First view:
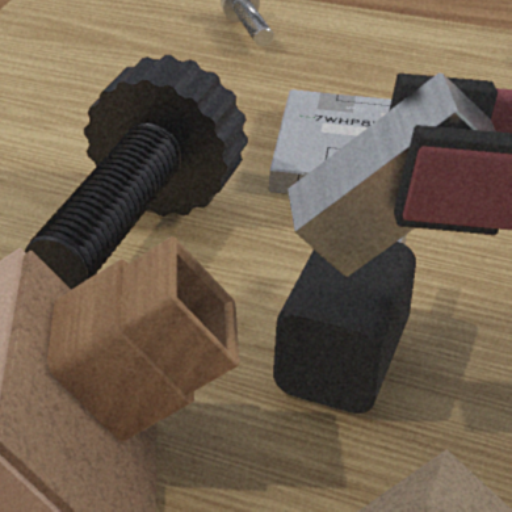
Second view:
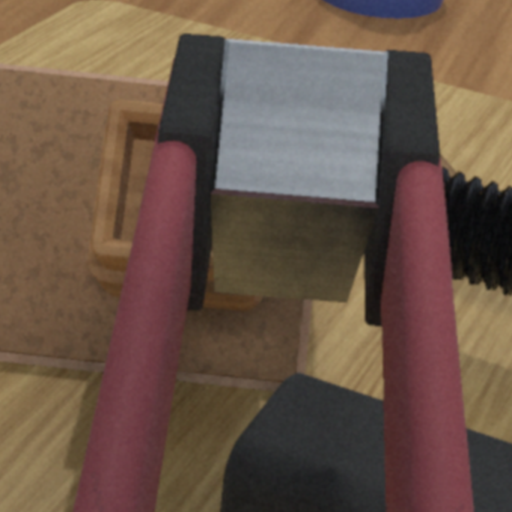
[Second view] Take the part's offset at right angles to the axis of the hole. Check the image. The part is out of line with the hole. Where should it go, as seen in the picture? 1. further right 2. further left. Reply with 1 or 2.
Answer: 2

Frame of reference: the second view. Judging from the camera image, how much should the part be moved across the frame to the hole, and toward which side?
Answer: 15.9 mm toward the left

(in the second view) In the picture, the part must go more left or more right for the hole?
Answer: More left

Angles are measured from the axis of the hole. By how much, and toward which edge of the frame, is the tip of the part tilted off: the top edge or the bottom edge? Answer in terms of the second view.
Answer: 5.9° toward the bottom edge

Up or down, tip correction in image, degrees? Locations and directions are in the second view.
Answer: Up 5.9°

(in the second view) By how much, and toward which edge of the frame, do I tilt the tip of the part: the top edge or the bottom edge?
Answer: 5.9° toward the top edge

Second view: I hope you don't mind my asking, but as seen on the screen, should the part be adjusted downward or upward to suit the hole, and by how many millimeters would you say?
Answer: Upward, 12.2 mm

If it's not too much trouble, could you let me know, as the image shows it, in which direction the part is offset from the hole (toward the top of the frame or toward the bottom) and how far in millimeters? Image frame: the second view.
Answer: Toward the bottom of the frame, 12.2 mm

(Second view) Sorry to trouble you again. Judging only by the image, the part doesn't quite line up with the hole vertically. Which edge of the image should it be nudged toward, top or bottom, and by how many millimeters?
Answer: Top, 12.2 mm
